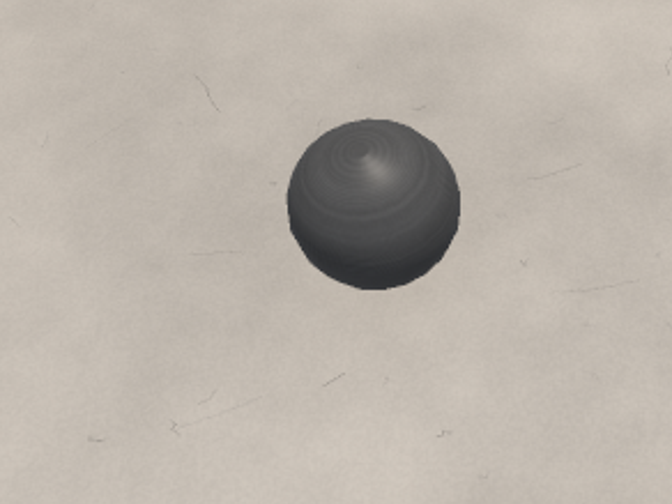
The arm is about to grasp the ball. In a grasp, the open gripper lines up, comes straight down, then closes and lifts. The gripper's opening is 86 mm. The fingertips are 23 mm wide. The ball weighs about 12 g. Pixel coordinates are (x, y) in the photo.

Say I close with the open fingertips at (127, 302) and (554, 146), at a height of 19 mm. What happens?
It's held firmly, and lifts cleanly.
